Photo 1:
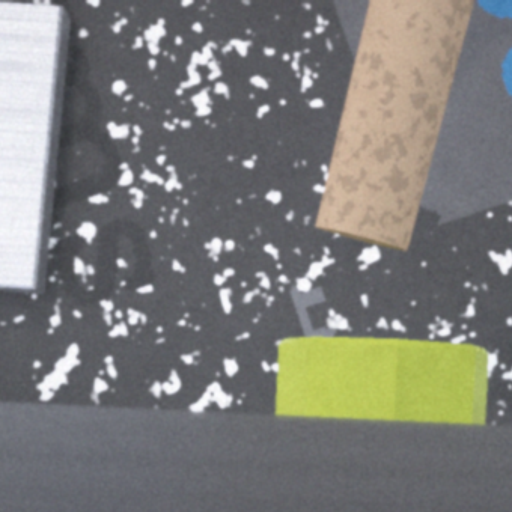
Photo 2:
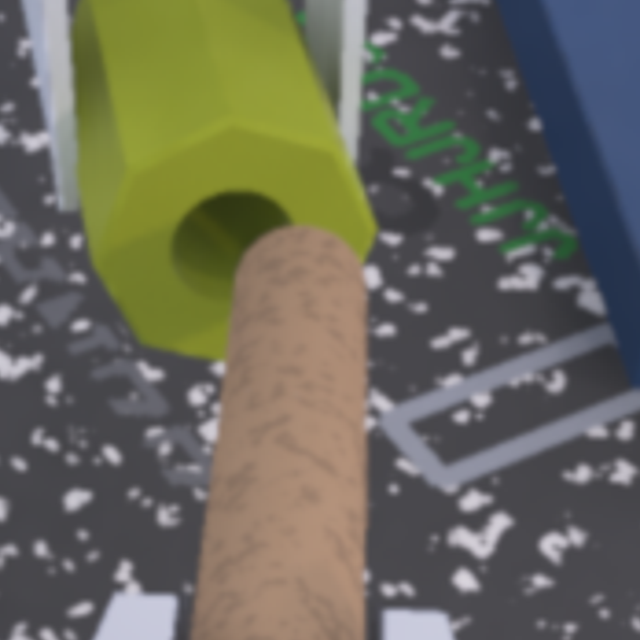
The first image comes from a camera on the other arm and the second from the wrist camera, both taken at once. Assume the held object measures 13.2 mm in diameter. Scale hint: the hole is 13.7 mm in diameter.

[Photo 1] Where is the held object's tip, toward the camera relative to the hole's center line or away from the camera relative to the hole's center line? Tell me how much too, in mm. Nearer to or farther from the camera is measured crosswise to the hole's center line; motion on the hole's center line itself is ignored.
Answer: Toward, 4 mm
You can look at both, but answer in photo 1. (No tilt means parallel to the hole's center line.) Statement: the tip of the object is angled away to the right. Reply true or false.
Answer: false
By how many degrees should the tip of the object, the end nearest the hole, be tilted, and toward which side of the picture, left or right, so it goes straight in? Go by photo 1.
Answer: 12° to the right
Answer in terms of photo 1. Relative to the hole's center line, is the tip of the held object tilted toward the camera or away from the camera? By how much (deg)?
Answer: Away, 8°
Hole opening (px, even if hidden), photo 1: (387,343)
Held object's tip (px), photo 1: (361,238)
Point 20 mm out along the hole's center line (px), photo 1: (394,205)
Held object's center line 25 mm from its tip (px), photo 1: (409,51)
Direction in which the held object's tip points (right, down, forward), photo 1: [-0.25, 0.95, 0.19]
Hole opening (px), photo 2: (233,247)
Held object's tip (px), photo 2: (300,288)
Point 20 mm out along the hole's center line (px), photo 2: (263,356)
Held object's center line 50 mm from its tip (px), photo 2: (283,556)
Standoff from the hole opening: 14 mm
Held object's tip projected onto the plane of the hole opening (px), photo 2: (277,212)
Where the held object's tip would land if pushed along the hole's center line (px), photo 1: (356,340)
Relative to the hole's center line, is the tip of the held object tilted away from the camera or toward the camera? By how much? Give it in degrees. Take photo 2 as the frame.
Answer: Away, 11°
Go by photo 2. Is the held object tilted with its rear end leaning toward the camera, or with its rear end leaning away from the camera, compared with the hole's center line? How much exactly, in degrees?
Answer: Toward, 11°
